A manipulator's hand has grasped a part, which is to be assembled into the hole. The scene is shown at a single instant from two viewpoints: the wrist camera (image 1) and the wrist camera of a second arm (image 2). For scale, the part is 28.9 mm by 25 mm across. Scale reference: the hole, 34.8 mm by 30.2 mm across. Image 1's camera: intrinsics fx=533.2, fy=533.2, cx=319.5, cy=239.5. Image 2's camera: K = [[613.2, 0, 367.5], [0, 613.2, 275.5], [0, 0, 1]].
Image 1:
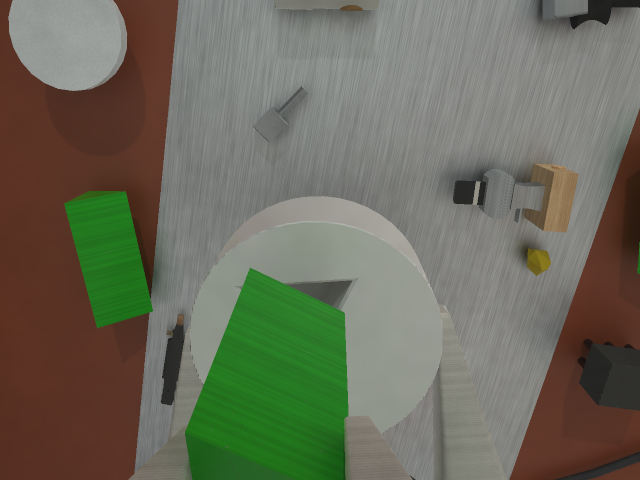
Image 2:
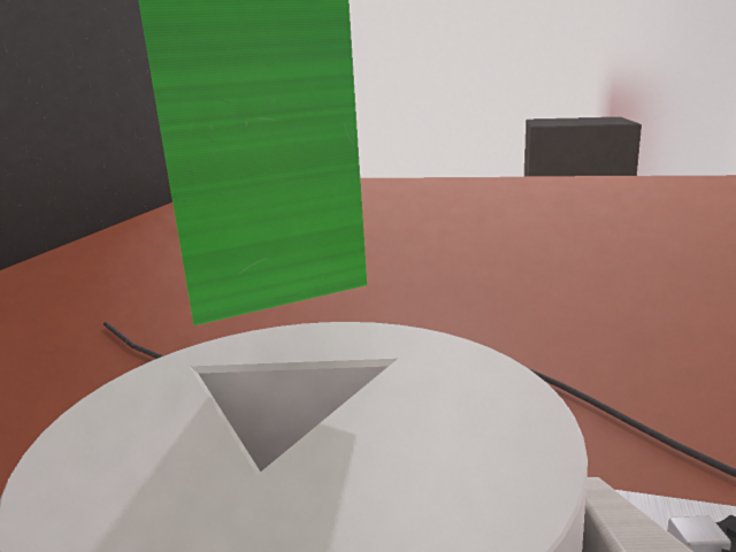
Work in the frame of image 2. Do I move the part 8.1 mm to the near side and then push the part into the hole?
No. Twist the part 32° counterclockwise, as seen from its rear end. Then make that move, and push it straight in.
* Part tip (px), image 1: (284, 314)
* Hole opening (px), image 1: (298, 315)
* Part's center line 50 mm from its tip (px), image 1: (261, 436)
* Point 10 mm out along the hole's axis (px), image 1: (296, 330)
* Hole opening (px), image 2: (283, 392)
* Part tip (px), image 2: (269, 289)
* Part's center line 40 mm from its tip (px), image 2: (238, 35)
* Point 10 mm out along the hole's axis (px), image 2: (277, 336)
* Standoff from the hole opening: 15.4 mm
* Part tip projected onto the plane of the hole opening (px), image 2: (278, 370)
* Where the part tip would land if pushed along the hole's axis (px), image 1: (289, 292)
